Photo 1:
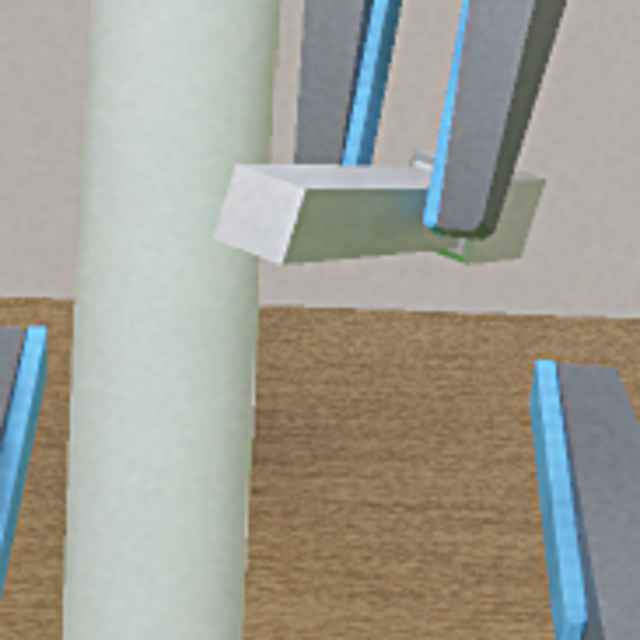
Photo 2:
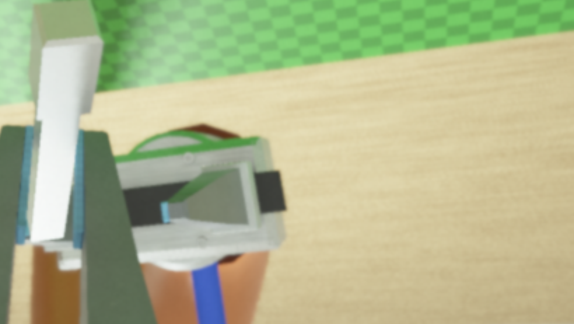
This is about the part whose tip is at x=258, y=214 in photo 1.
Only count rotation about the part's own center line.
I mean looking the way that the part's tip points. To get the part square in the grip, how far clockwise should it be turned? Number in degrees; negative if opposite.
13

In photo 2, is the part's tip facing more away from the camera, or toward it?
Away
